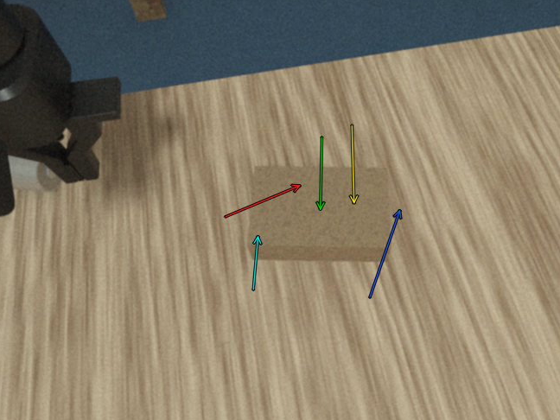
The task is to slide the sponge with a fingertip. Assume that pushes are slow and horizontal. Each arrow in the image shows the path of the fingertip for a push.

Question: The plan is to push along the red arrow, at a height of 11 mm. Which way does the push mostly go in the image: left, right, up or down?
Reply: right

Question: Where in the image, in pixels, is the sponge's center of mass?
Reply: (320, 213)

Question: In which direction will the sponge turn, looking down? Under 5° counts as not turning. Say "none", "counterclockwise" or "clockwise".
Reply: clockwise
